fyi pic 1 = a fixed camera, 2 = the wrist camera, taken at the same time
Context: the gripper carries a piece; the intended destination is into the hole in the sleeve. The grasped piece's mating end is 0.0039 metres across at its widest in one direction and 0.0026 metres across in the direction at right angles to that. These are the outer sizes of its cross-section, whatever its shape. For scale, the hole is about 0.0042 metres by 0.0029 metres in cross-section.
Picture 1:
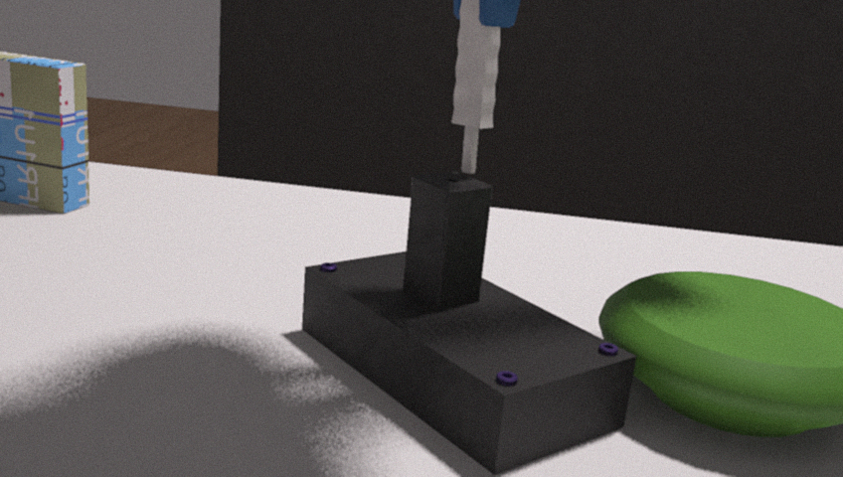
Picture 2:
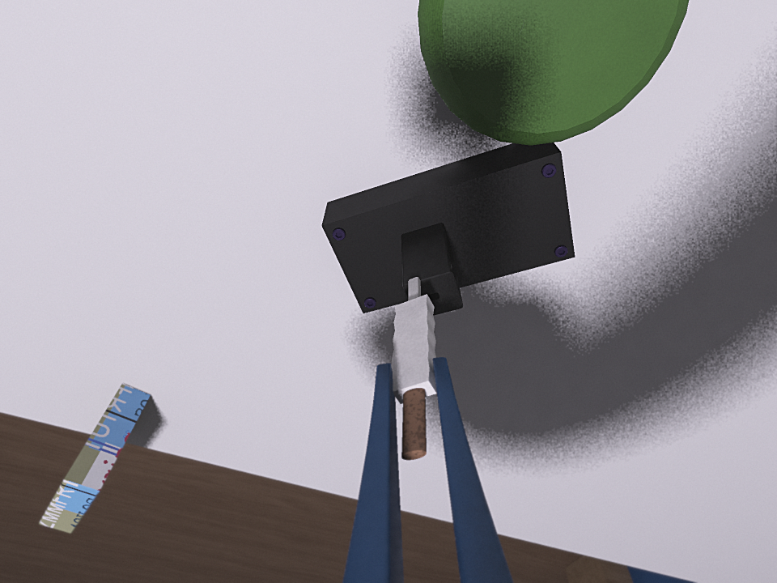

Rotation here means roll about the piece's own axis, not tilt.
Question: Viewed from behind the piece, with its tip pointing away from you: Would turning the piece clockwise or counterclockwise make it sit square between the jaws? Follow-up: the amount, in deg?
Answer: Clockwise, 18.6°
